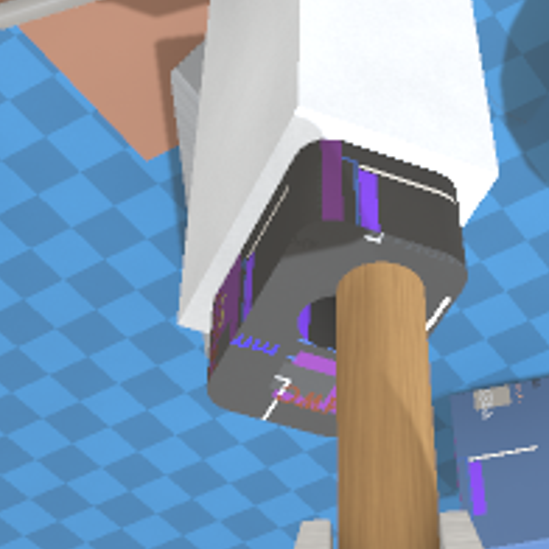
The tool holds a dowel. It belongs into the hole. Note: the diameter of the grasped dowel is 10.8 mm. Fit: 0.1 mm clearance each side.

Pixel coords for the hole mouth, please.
(337, 323)

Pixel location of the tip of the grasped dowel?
(380, 292)

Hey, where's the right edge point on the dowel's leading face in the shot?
(424, 291)

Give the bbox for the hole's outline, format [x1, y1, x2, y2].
[297, 295, 376, 349]

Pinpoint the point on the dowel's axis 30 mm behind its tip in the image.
(387, 505)

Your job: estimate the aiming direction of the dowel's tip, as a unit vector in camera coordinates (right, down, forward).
[-0.01, -0.62, 0.78]

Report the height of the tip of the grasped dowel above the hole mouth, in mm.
14.7 mm

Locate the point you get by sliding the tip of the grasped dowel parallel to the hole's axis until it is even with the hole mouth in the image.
(376, 210)

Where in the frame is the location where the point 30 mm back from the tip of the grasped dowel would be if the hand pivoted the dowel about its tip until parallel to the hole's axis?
(391, 500)

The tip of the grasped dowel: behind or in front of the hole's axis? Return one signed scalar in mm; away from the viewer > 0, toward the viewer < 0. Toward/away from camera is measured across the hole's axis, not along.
-21.4

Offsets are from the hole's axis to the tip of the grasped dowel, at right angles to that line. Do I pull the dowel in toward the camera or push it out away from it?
Push it out away from the camera, 21.4 mm.

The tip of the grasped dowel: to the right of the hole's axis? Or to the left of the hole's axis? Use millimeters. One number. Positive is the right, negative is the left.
5.8

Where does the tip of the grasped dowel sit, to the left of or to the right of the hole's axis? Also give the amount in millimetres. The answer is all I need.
right, 5.8 mm

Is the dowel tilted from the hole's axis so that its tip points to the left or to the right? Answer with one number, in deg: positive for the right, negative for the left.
1
